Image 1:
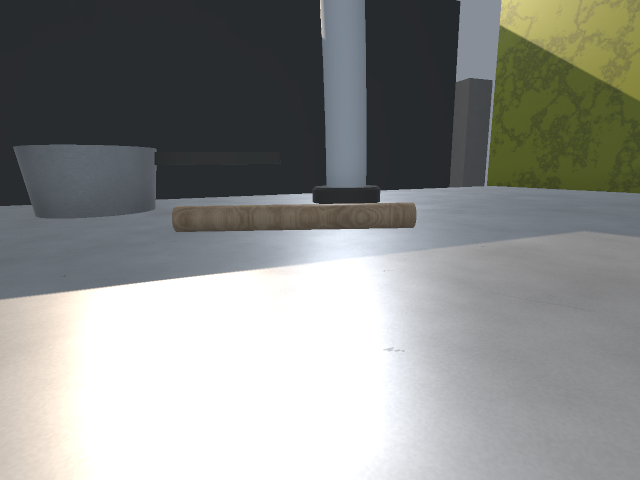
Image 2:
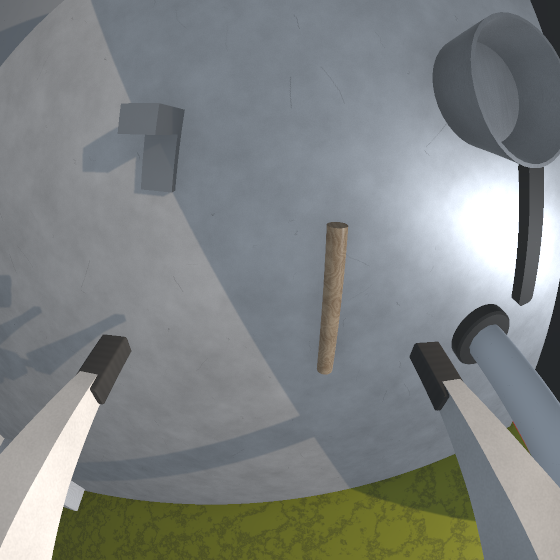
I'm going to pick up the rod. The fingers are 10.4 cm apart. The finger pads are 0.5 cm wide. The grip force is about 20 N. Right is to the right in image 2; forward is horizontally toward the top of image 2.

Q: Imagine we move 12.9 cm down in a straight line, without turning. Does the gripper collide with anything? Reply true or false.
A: false
